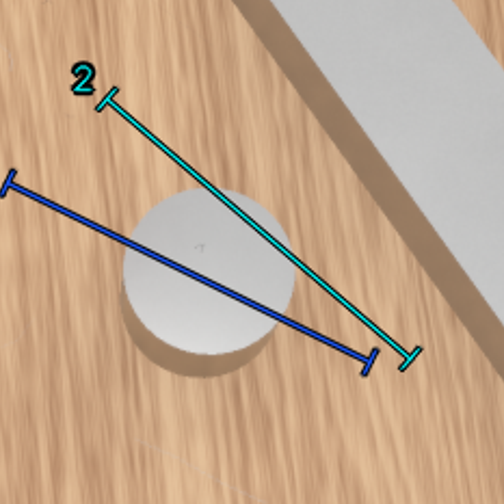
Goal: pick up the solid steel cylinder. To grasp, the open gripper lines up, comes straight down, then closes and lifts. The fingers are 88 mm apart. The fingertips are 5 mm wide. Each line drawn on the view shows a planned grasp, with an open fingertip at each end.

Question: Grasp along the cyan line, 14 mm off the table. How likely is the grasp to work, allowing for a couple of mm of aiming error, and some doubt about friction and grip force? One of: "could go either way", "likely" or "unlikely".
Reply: unlikely
